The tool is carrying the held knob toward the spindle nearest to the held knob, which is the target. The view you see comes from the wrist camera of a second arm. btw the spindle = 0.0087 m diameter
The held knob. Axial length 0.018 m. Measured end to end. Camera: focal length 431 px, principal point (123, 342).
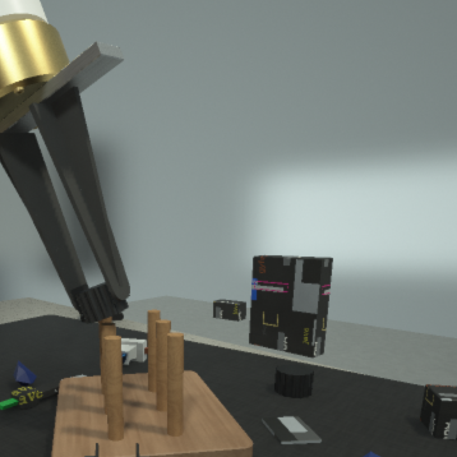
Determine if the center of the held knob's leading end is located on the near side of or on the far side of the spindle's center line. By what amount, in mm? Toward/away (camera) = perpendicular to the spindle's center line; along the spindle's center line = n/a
Unclear from this view: probably between 9 mm to the near side and 5 mm to the far side. I'd look again from closer, or from another side.

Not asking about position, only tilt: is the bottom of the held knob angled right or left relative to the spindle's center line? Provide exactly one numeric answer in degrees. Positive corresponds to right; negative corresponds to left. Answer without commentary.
+19.4

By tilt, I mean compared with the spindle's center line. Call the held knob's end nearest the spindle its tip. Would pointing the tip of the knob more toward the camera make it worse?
Yes

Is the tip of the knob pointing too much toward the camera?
Yes
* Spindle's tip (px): (108, 323)
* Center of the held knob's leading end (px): (107, 315)
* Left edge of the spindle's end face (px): (100, 324)
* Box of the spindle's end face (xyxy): [100, 322, 115, 325]
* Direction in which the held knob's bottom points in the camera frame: [0.36, 0.91, 0.19]
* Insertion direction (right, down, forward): [0.03, 0.97, 0.26]
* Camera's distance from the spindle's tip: 25.1 cm
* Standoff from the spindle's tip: 5 mm
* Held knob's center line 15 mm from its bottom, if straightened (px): (106, 289)
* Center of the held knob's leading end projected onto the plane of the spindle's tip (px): (107, 322)
